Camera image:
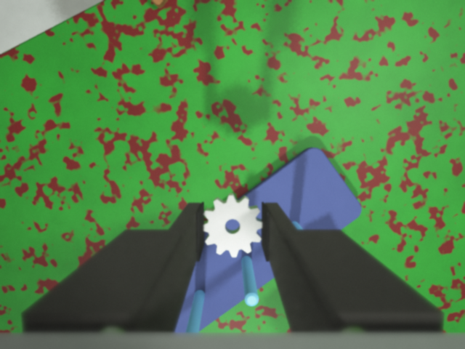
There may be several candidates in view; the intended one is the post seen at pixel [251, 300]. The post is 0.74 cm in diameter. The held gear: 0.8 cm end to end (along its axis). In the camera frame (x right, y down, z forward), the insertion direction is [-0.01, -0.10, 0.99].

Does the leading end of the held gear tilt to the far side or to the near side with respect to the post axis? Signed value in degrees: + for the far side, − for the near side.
0
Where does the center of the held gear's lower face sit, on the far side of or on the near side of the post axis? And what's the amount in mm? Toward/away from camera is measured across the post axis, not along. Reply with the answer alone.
43 mm to the near side
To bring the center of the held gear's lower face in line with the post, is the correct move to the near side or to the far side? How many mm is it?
43 mm to the far side
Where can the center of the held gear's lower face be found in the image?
(232, 222)
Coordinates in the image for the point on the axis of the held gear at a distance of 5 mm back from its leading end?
(232, 225)
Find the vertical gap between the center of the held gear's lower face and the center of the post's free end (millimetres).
0
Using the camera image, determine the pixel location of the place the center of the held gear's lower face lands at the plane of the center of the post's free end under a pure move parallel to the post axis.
(232, 222)
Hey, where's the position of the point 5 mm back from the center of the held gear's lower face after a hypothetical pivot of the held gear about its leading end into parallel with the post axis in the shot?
(232, 225)
